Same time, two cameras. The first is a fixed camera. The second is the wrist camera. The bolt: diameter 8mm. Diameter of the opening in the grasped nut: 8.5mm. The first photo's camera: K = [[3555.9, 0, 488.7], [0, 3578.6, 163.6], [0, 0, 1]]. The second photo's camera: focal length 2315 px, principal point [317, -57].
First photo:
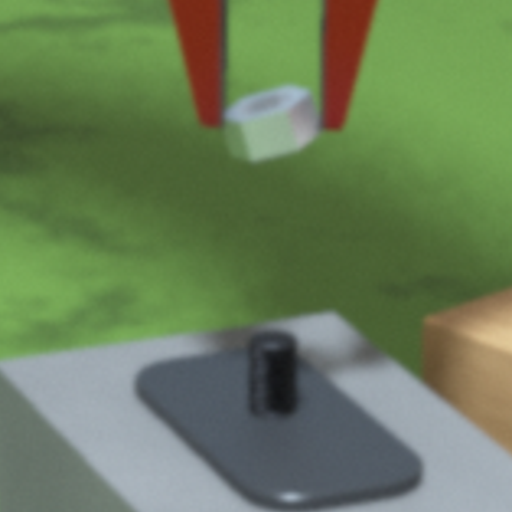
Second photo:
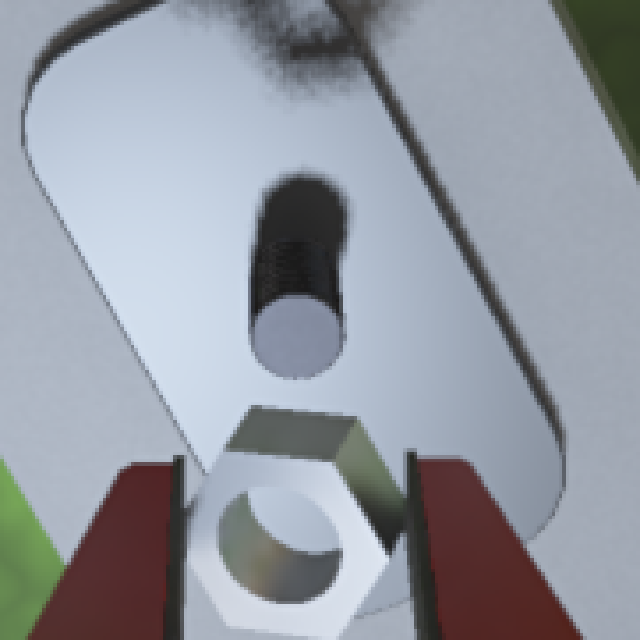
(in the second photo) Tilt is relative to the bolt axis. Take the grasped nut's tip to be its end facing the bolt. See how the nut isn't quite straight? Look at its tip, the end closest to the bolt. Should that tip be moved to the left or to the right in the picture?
Left

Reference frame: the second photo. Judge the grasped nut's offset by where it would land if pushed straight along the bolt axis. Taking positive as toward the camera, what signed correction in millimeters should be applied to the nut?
-3.1 mm

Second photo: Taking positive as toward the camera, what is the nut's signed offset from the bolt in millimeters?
+3.1 mm

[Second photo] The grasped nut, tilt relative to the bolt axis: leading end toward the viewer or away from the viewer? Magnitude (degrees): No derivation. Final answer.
Away, 1°
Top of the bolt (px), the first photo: [273, 338]
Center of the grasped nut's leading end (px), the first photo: [277, 144]
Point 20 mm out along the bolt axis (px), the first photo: [275, 216]
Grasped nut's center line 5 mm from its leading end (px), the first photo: [268, 114]
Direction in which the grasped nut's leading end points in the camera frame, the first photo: [0.26, 0.92, 0.29]
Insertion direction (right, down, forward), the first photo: [-0.03, 0.95, 0.31]
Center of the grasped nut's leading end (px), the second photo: [307, 495]
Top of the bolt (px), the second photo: [297, 337]
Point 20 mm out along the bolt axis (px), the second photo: [302, 459]
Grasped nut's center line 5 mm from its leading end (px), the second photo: [286, 532]
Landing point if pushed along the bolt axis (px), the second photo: [297, 302]
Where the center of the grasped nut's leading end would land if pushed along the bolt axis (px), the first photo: [275, 331]

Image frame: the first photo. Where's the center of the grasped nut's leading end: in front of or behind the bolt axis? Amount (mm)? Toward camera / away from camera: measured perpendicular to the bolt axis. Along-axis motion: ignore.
Behind, 3.1 mm

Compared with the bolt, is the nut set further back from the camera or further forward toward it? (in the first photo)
Further back

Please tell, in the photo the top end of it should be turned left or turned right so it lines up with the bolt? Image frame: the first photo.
right

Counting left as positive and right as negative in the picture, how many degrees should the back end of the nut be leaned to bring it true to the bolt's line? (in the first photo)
-17°
